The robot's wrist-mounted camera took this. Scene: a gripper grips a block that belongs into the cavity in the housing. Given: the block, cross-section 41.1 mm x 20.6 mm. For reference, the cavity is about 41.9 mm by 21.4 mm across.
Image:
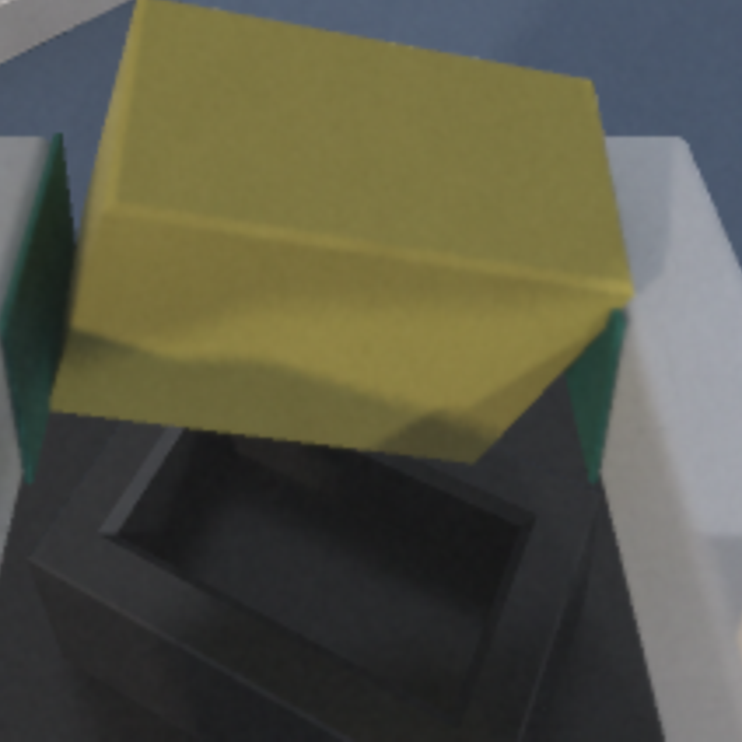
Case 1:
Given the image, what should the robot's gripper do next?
Swing the block's top 17° to the left and 12° away from the viewer, pivoting on its lower end. Roll it 28° clockwise, as seen from its top. Shift the block 2.7 mm to the right and 1.5 mm toward the viewer. Then slide it straight in.
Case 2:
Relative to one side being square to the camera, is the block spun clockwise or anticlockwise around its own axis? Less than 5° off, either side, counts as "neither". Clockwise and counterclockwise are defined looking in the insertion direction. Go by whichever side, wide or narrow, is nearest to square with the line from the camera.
anticlockwise
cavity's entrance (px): [316, 524]
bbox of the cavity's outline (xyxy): [113, 378, 521, 709]
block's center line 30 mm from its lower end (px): [356, 174]
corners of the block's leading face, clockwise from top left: [87, 219], [450, 275], [464, 458], [54, 406]
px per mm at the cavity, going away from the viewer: 8.6
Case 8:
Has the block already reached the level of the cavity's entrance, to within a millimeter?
no
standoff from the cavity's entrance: 33.6 mm
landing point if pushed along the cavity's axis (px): [292, 514]
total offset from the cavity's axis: 3.1 mm
